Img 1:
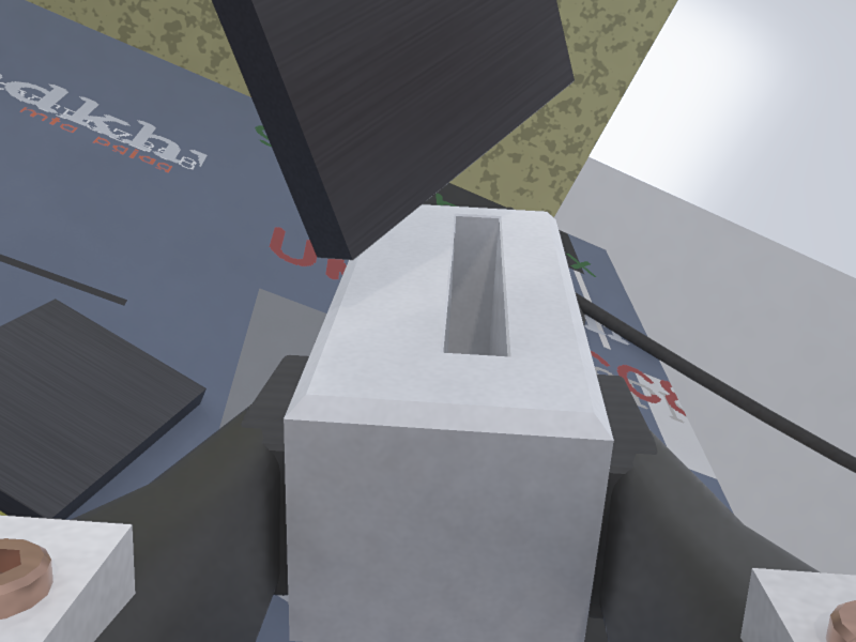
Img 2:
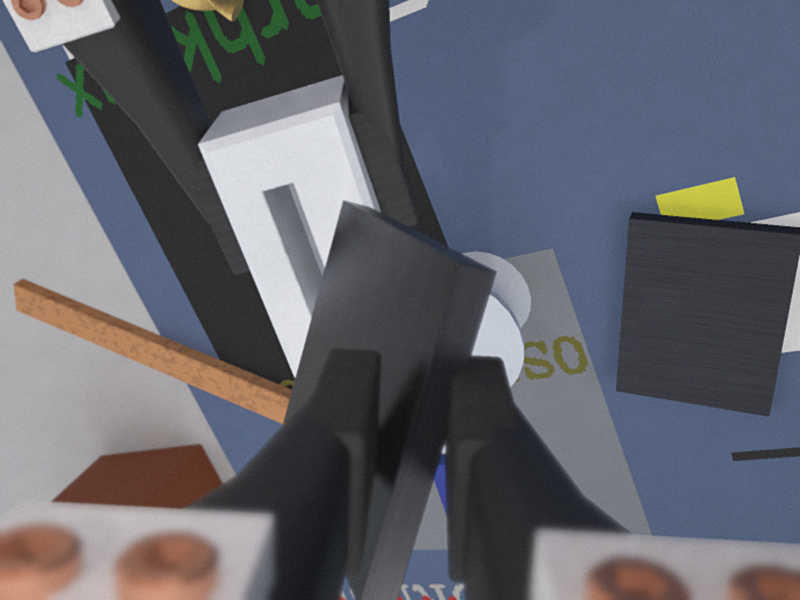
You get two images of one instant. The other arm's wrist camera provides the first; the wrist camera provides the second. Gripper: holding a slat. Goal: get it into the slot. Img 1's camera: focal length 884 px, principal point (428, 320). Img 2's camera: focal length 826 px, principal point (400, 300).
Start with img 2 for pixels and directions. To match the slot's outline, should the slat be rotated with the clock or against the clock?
against
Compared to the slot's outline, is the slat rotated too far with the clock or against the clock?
with
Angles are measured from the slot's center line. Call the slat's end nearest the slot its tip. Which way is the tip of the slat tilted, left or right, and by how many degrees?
Left, 14 degrees
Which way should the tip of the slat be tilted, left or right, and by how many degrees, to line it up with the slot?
Right, 14 degrees
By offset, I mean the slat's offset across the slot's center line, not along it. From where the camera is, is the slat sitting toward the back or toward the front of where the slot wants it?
front
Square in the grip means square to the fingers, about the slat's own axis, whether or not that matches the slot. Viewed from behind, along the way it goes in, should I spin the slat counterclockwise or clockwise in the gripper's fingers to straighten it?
counterclockwise
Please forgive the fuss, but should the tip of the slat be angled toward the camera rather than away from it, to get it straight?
Yes
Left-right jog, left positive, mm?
2.5 mm
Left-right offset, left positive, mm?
-2.5 mm
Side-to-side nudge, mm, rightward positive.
-2.5 mm
